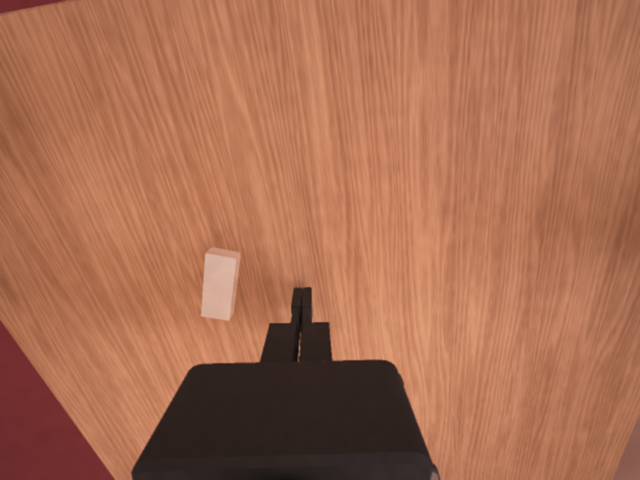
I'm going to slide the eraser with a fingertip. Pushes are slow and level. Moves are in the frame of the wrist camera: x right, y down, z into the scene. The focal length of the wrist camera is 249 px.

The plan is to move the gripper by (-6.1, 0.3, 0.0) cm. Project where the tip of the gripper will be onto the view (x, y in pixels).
(219, 303)

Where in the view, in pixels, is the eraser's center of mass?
(220, 284)

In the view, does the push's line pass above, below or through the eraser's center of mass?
Below it

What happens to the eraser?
It slides, and turns clockwise by about 35° (seen from above).

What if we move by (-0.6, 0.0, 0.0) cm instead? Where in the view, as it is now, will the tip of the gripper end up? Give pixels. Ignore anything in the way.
(294, 299)

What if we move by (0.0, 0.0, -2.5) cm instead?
(300, 309)
